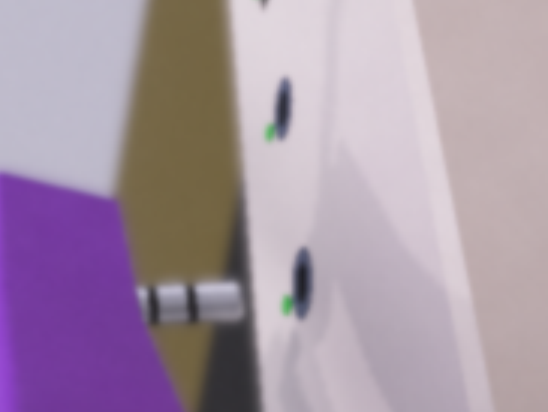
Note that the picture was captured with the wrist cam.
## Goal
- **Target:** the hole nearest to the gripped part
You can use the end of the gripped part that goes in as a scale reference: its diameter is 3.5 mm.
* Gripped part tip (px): (241, 301)
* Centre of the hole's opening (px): (302, 283)
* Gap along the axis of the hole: 6.6 mm
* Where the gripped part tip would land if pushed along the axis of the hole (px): (311, 309)
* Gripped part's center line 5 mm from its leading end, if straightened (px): (187, 295)
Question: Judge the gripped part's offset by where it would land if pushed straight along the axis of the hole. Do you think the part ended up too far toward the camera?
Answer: Yes
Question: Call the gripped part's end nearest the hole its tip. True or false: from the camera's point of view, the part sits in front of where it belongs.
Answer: True
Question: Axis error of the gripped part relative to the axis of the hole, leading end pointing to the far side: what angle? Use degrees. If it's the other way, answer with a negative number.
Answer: -5.5
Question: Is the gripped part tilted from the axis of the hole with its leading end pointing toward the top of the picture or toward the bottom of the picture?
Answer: Up
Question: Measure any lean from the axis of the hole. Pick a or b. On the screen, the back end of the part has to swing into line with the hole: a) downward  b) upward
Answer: b
